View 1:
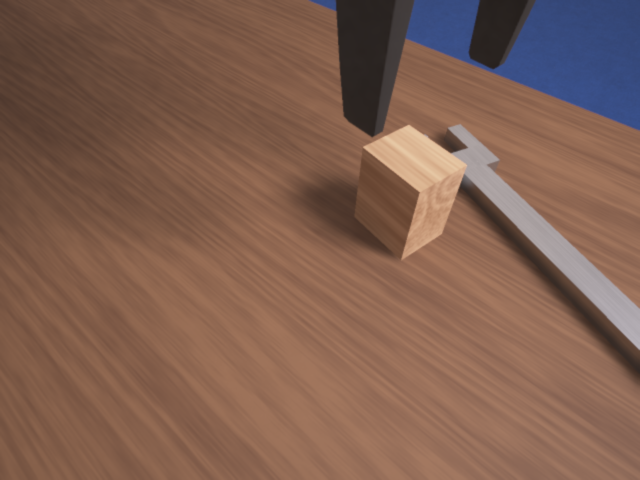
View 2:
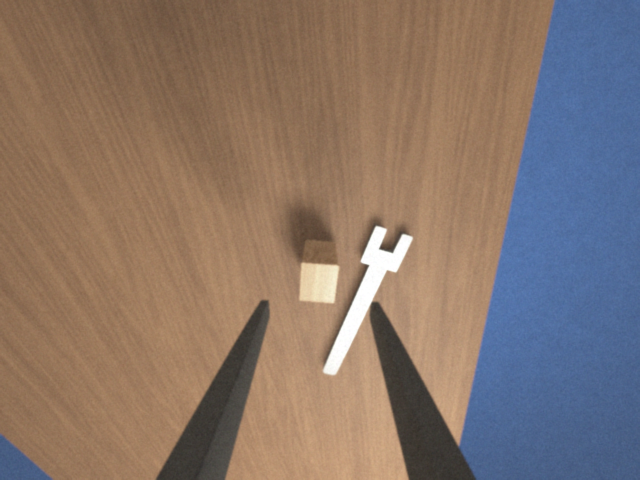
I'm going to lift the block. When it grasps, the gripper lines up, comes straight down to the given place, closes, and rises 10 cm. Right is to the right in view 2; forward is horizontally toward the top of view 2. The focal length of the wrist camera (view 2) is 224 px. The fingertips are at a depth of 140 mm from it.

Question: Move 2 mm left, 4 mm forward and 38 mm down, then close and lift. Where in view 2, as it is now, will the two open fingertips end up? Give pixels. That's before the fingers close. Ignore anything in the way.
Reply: (276, 270) and (357, 271)

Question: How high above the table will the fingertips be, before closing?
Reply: 32 mm

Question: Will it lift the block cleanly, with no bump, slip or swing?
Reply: Yes.
